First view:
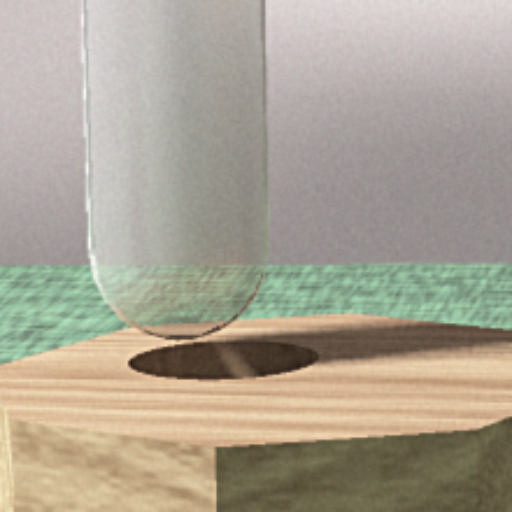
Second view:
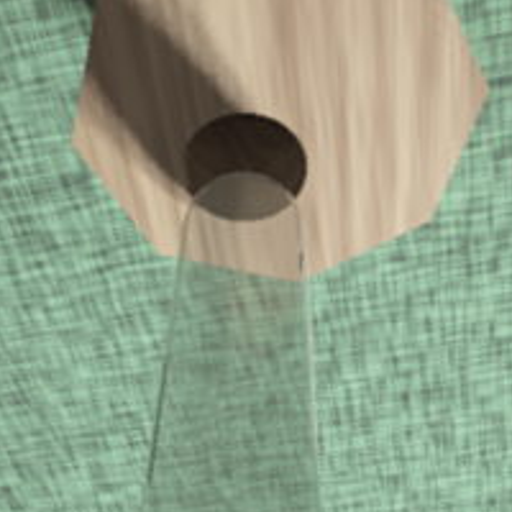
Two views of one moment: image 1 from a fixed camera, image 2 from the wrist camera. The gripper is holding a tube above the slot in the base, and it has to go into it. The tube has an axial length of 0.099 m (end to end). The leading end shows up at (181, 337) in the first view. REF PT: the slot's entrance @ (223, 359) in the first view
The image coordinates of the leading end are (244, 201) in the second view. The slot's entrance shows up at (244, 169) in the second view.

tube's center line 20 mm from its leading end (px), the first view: (177, 183)
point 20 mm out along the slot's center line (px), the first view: (218, 206)
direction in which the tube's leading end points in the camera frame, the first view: [0.02, 0.97, 0.25]
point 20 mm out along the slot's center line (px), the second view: (246, 226)
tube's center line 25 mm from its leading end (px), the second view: (241, 279)
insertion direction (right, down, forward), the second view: [-0.03, -0.57, 0.82]
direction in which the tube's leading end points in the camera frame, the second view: [0.01, -0.57, 0.82]
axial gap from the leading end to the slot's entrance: 2.7 mm
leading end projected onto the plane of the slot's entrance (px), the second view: (244, 194)
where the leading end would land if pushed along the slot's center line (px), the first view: (181, 357)
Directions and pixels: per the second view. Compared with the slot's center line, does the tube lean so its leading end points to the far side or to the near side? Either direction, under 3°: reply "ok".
ok
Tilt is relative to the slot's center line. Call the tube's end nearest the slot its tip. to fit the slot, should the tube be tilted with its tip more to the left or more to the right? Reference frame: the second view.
left
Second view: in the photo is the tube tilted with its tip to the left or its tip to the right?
right
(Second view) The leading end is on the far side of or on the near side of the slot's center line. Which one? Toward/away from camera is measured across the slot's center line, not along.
far side
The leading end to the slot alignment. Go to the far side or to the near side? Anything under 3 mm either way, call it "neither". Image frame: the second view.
near side
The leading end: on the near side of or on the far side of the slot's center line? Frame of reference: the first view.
far side
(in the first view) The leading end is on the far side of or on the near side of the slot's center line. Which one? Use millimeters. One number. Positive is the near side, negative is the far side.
-2.2
